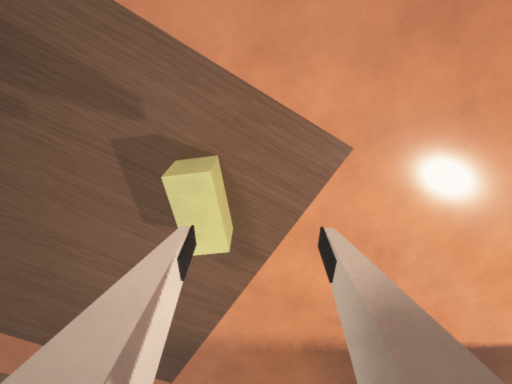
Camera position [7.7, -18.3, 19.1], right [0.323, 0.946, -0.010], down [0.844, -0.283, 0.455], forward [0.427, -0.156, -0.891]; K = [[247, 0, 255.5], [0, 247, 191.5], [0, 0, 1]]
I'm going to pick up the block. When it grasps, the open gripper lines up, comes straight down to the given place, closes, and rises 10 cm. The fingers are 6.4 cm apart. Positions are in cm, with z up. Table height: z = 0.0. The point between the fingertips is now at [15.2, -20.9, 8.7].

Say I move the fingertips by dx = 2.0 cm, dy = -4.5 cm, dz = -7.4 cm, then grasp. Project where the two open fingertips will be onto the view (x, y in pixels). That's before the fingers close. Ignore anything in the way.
[176, 213] and [252, 214]

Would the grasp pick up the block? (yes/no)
yes

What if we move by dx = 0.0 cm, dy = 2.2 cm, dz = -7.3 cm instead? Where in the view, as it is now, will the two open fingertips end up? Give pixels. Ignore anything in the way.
[243, 169] and [326, 170]

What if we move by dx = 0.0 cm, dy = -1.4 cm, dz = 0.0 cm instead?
[171, 241] and [292, 243]

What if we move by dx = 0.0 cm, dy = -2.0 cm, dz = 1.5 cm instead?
[151, 264] and [284, 265]

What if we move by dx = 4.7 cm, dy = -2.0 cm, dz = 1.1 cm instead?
[195, 318] and [306, 320]

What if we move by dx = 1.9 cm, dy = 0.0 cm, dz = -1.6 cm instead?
[214, 243] and [319, 244]

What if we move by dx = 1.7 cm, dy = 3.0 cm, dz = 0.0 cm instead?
[260, 244] and [382, 246]

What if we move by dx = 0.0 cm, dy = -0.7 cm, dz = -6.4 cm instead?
[206, 185] and [291, 186]
